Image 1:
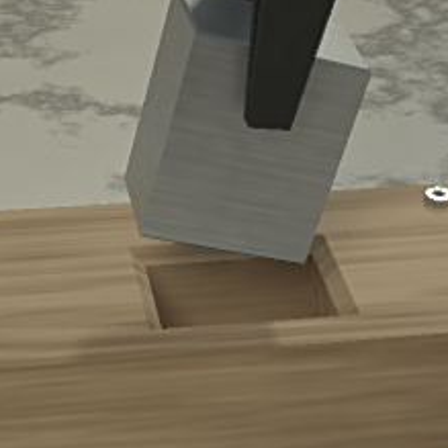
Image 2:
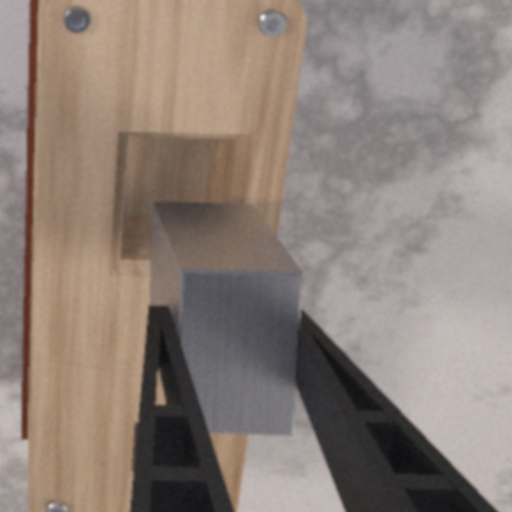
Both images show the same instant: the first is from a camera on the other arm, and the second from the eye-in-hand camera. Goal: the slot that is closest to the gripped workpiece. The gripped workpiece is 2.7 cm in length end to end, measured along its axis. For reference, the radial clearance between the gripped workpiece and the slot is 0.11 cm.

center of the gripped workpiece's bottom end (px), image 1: [212, 222]
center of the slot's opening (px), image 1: [241, 279]
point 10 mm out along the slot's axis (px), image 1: [243, 214]
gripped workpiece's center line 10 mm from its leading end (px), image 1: [233, 153]
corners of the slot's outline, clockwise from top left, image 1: [144, 253], [313, 241], [342, 307], [162, 320]
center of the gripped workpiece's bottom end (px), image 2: [199, 269]
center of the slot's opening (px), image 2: [178, 207]
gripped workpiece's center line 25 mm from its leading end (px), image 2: [234, 346]
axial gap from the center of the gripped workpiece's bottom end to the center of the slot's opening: 10 mm
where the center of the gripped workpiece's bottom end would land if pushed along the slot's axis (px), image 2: [188, 231]
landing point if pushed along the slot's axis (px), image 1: [211, 289]
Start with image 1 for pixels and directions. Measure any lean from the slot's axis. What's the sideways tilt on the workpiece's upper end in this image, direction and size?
Right, 15°
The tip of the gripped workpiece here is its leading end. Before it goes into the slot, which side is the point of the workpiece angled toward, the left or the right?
It's angled toward the left.
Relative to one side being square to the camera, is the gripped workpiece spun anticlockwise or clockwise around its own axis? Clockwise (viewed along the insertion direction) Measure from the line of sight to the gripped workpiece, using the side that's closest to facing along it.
anticlockwise
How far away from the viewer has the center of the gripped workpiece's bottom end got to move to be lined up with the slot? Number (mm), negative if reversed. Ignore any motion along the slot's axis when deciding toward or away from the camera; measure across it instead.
3
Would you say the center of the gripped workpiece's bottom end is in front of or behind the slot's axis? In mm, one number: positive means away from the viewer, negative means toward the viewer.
-3
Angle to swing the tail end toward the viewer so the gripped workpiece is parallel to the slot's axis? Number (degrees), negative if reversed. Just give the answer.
3
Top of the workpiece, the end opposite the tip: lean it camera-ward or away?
Camera-ward
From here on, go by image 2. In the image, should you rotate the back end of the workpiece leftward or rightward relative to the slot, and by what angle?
Leftward, 4°
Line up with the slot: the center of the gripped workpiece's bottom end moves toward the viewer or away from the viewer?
toward
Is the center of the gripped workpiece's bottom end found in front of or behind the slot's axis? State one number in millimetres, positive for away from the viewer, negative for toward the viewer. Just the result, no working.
5
